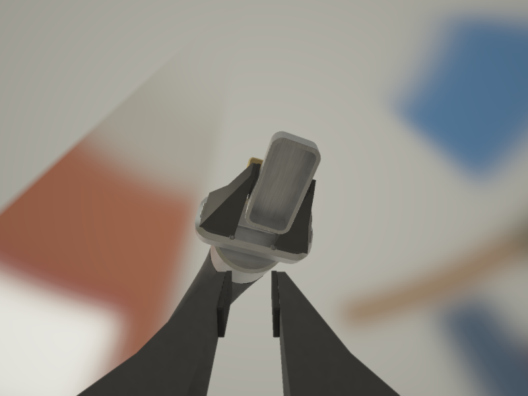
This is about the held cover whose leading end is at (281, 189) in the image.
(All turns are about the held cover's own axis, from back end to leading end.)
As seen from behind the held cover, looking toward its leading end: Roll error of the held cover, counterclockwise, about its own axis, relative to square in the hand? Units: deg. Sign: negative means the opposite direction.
3
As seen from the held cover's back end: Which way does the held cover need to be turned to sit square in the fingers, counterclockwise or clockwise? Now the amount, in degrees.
3° clockwise
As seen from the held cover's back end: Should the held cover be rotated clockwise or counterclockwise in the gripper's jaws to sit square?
clockwise
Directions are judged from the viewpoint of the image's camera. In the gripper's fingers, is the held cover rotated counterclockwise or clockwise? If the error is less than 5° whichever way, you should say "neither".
neither
